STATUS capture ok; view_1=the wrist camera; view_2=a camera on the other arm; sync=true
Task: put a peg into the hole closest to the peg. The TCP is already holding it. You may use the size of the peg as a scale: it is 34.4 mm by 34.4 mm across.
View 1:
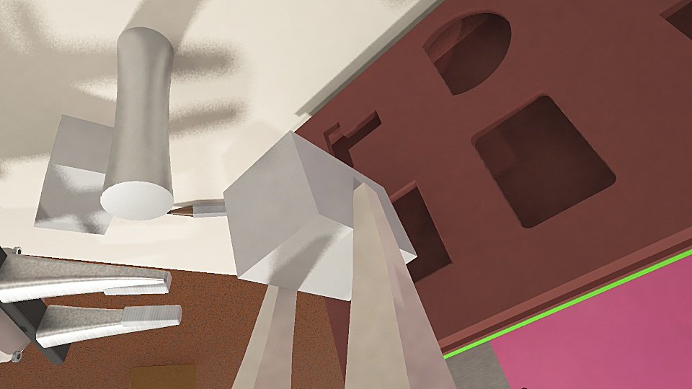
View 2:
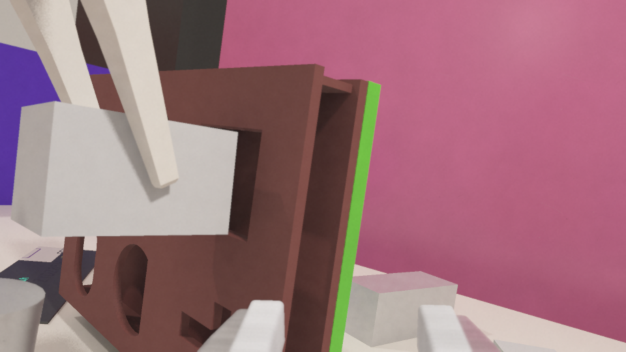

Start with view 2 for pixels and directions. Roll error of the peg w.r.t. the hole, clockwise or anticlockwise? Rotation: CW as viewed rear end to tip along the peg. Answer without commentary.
Anticlockwise
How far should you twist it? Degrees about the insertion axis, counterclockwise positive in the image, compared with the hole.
-4
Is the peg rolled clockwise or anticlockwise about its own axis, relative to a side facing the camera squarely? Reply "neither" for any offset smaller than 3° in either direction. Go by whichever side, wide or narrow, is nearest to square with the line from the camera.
neither
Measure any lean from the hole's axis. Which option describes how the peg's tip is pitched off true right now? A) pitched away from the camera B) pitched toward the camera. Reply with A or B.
B
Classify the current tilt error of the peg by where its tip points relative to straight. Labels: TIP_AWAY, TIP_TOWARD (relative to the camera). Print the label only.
TIP_TOWARD
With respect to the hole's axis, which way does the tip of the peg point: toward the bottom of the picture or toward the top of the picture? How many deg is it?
1° down
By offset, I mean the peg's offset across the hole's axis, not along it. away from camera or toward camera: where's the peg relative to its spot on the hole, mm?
toward camera, 5.9 mm
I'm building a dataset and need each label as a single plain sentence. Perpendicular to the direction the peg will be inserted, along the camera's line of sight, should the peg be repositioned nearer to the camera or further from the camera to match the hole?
It should be repositioned further from the camera.
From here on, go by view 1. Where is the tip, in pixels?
[366, 242]
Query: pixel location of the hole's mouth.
[393, 242]
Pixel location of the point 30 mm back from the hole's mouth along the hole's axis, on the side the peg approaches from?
[349, 224]
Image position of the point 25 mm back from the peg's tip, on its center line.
[328, 227]
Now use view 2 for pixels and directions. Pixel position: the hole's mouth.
[222, 178]
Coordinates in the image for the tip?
[205, 179]
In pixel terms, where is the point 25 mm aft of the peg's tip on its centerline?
[138, 174]
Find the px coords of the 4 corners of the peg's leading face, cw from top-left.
[186, 132], [237, 132], [227, 234], [178, 220]
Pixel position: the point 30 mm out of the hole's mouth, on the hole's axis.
[148, 173]
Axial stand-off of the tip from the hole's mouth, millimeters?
11.1 mm
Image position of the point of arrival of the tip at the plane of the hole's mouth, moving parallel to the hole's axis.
[231, 181]
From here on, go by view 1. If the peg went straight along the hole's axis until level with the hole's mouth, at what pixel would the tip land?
[381, 248]
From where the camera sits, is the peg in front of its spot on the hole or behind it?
behind
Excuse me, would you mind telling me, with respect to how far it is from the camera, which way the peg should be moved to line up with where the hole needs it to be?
Nearer the camera
